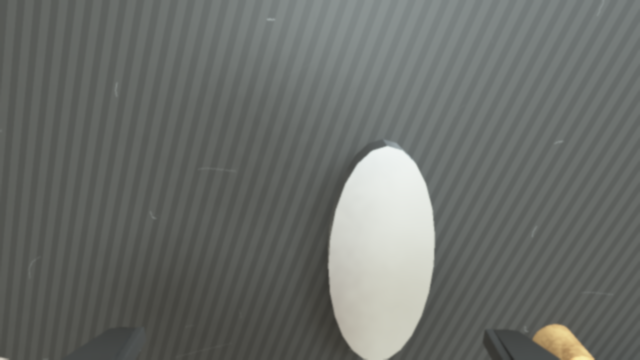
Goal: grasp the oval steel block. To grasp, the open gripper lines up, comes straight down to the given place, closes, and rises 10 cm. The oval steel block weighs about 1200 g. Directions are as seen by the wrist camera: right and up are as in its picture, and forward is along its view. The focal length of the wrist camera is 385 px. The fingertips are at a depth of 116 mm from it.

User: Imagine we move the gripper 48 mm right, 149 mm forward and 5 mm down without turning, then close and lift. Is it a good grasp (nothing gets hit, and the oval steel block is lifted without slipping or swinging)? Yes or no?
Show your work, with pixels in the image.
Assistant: Open fingertips: (312, 253) and (460, 254)
Their height above the table: 6 mm
Way in: clear.
The fingers overlap it by 12 mm from their tips.
Width at the pads: 68 mm
Once gripped, the pads press on it head-on.
Weight: about 1200 g
Center of mass: (379, 258), 2 mm horizontally from the middle of where it's gripped
The pads can hold that.
Answer: Yes

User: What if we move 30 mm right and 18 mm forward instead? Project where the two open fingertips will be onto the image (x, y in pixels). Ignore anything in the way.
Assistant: (256, 312) and (548, 314)

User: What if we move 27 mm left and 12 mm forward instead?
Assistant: (82, 318) and (388, 320)
